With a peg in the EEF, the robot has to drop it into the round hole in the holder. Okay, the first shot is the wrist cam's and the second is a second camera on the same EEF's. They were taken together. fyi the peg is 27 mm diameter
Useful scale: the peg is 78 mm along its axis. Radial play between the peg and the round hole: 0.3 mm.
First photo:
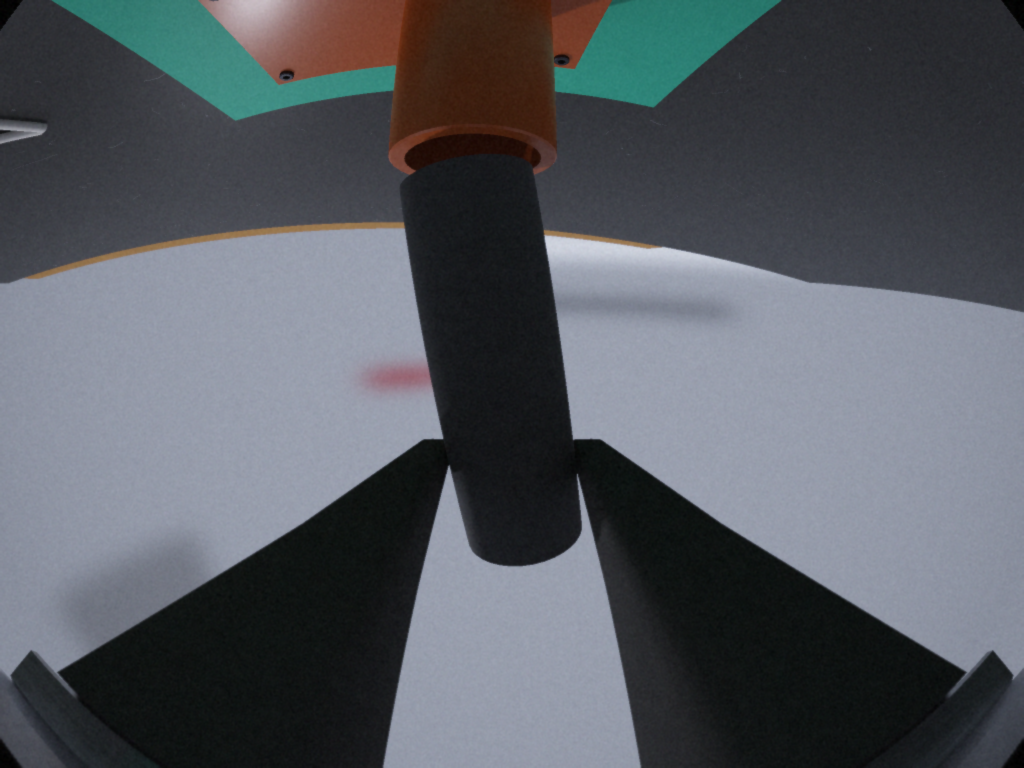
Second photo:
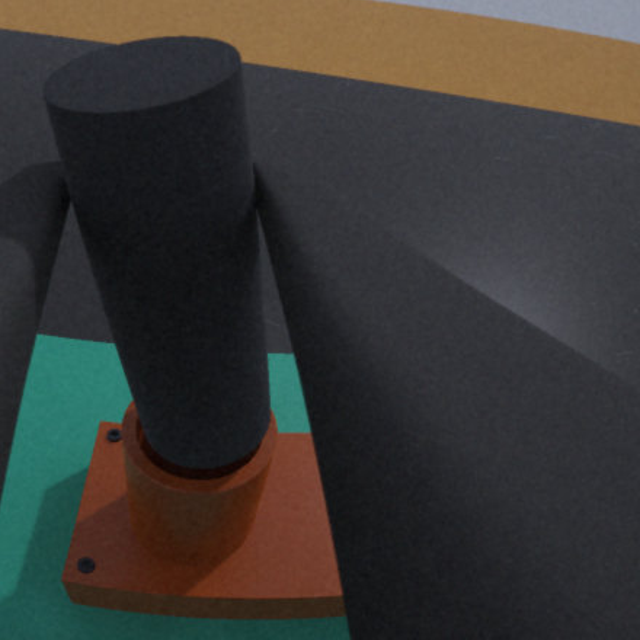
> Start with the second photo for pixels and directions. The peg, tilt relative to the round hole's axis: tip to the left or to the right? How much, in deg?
right, 9°
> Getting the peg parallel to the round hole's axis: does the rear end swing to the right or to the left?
right
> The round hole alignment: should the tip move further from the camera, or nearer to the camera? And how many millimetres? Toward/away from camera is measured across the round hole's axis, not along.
0 mm
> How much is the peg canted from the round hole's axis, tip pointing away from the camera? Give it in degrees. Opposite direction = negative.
2
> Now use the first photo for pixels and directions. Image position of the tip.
(466,180)
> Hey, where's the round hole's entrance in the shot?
(472,159)
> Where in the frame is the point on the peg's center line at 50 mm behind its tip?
(505,419)
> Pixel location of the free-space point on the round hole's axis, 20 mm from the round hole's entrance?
(471,254)
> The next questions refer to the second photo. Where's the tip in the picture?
(206,415)
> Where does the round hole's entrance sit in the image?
(199,427)
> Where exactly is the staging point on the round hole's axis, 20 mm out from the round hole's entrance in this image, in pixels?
(204,371)
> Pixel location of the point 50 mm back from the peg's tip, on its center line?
(171,234)
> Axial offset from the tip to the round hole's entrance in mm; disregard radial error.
4 mm
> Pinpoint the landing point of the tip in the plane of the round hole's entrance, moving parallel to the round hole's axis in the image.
(205,426)
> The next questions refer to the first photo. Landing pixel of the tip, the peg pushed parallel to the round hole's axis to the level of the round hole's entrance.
(466,160)
